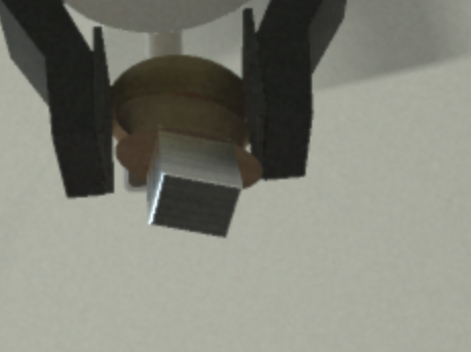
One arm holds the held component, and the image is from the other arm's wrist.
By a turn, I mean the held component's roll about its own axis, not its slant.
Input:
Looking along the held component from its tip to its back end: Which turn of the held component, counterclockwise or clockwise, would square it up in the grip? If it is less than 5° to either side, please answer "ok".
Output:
counterclockwise
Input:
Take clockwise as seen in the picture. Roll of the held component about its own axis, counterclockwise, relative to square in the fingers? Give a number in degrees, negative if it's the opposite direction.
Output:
-18
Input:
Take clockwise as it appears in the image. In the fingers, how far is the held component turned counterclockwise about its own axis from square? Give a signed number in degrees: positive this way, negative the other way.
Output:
-18
